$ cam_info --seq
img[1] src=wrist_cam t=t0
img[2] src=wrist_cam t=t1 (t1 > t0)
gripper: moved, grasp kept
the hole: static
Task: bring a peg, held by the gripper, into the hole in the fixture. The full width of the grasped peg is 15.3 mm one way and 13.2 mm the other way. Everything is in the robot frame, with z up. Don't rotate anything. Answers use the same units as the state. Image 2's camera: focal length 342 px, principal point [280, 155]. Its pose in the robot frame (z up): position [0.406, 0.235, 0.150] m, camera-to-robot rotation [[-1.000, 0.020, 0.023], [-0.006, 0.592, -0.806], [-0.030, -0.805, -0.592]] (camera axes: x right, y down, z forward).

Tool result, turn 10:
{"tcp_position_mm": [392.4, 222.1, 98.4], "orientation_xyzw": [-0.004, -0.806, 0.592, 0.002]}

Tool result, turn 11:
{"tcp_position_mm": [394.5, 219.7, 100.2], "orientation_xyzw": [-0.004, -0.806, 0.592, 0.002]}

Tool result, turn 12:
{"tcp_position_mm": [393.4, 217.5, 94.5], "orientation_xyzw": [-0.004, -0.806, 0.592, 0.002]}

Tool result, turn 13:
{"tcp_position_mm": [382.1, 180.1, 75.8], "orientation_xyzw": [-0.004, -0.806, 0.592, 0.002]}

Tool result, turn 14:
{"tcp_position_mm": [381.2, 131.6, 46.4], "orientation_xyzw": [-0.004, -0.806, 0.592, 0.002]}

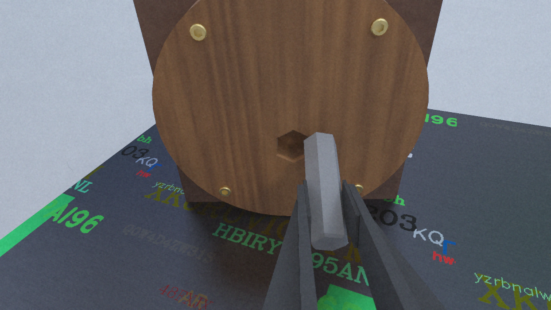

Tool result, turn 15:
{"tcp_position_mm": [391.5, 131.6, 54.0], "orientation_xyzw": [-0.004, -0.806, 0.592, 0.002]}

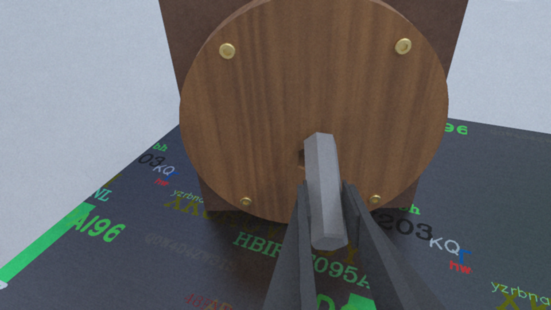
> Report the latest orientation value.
[-0.004, -0.806, 0.592, 0.002]
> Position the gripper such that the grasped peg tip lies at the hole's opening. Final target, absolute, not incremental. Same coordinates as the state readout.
[393.3, 127.6, 40.8]
